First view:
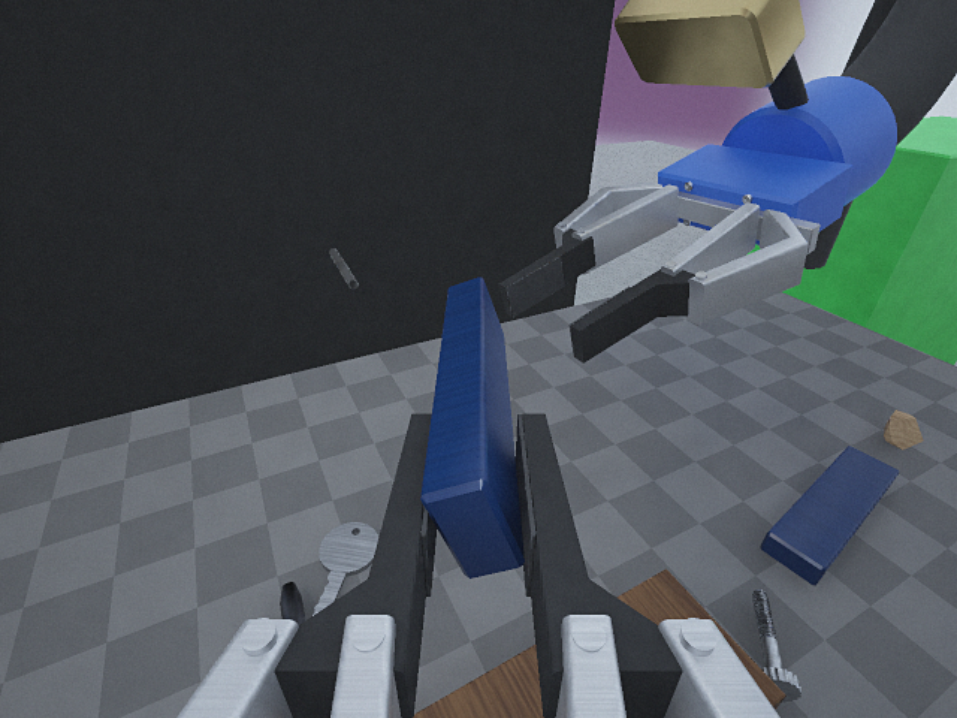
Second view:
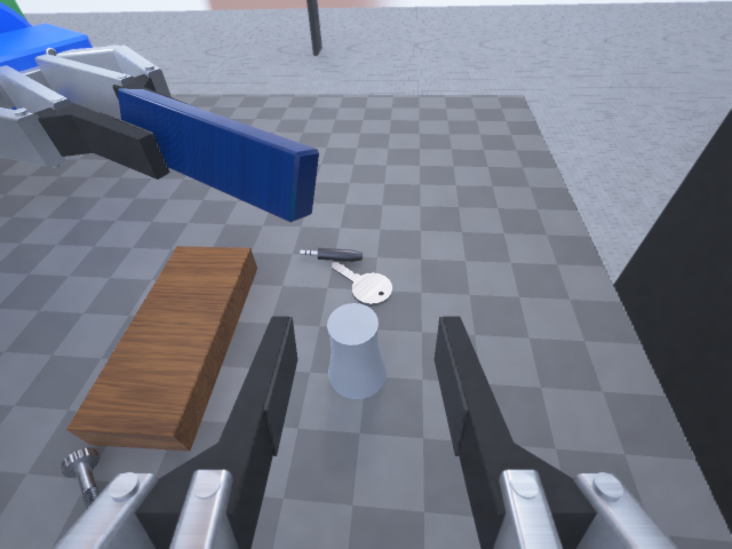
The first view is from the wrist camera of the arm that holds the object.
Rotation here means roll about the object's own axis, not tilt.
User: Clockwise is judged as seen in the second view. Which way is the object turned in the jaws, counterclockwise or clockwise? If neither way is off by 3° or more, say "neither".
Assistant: clockwise
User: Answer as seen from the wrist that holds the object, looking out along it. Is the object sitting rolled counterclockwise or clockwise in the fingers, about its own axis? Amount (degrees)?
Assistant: 19° counterclockwise
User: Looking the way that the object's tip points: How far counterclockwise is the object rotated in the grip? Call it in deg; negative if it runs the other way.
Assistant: 19
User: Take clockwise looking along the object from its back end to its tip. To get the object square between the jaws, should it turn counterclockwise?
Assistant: no
